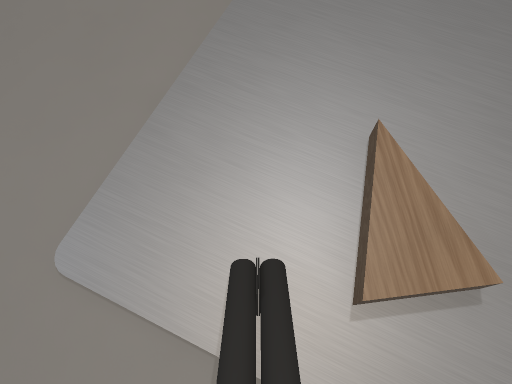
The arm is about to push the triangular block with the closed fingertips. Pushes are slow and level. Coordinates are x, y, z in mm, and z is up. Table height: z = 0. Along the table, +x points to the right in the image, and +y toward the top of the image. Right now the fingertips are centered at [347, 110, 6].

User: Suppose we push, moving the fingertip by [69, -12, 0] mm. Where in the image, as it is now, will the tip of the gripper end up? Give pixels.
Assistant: [405, 292]

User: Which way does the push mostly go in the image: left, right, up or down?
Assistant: right

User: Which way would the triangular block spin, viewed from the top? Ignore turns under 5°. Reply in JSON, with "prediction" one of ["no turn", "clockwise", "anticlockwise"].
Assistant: {"prediction": "anticlockwise"}

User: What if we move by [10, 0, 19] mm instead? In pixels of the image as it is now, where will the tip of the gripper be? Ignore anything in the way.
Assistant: [281, 258]
